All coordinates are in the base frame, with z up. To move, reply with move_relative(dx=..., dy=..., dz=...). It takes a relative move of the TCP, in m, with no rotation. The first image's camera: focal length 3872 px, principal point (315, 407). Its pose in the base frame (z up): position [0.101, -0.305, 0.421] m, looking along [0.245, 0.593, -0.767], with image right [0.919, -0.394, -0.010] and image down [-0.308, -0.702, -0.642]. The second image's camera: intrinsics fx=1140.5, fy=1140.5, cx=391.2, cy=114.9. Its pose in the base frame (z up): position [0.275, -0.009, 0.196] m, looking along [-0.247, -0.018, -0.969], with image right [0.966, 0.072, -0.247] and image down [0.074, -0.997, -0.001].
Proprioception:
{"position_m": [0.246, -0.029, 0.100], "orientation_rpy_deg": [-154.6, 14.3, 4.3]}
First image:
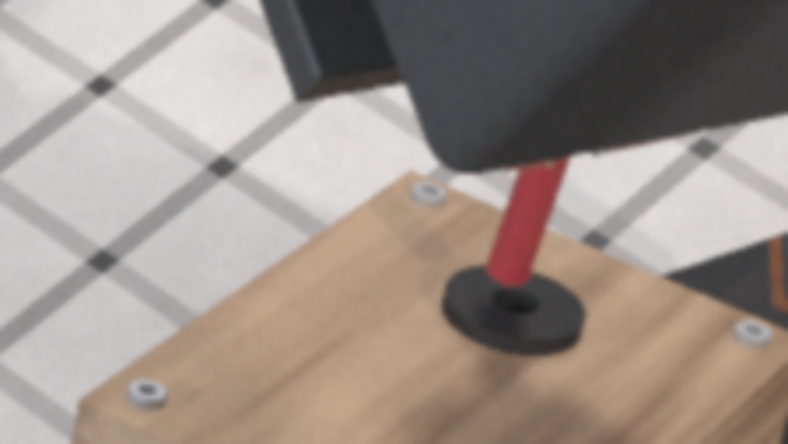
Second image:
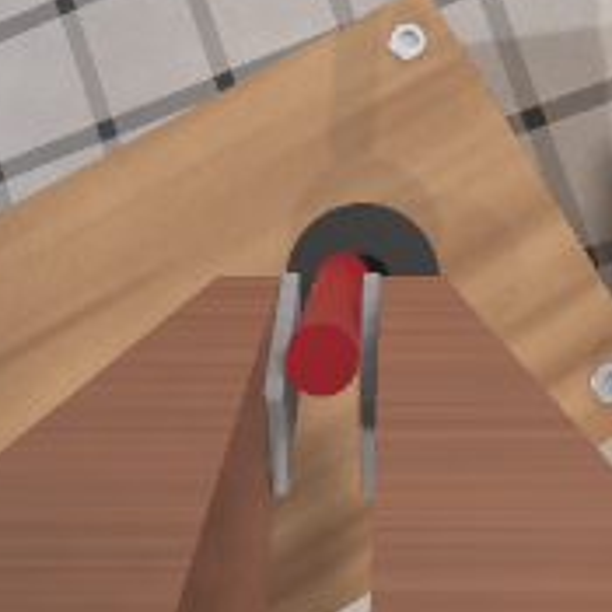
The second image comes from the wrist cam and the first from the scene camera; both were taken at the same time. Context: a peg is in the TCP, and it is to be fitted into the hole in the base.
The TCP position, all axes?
[0.246, -0.029, 0.100]

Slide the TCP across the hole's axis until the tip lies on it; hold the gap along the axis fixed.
move_relative(dx=0.002, dy=0.000, dz=-0.001)
